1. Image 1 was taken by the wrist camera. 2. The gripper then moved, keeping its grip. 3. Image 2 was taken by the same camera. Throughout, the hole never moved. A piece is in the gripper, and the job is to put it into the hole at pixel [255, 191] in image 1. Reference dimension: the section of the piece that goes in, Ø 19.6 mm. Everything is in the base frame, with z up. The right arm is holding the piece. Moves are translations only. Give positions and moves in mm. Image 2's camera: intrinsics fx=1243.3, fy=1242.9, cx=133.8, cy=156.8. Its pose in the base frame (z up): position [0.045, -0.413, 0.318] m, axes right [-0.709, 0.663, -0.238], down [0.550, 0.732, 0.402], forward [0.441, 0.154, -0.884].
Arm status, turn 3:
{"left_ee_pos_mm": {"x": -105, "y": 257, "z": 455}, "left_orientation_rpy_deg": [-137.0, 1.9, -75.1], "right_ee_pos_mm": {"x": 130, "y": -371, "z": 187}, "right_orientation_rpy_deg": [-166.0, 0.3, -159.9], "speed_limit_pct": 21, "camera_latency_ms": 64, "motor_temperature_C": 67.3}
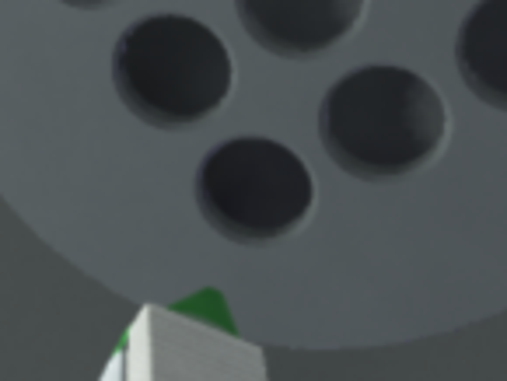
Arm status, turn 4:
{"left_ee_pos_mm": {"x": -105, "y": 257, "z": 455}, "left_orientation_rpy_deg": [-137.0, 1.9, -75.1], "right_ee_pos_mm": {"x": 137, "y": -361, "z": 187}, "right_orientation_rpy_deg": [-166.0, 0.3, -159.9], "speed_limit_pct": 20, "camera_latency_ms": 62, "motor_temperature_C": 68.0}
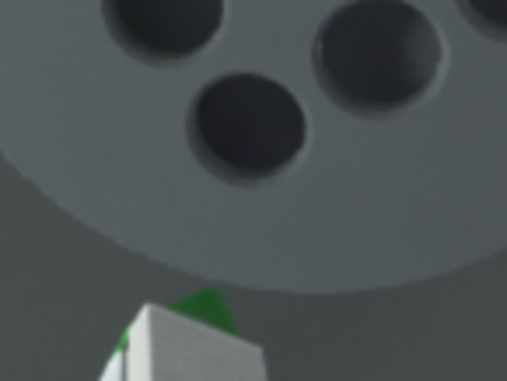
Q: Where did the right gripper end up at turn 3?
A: {"x": 130, "y": -371, "z": 187}
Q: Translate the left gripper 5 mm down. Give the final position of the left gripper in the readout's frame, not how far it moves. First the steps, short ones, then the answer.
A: Now at {"x": -105, "y": 257, "z": 455}
Move by {"x": 0, "y": 0, "z": -5}
x: -105 + 0 = -105
y: 257 + 0 = 257
z: 455 - 5 = 450
Final answer: {"x": -105, "y": 257, "z": 450}
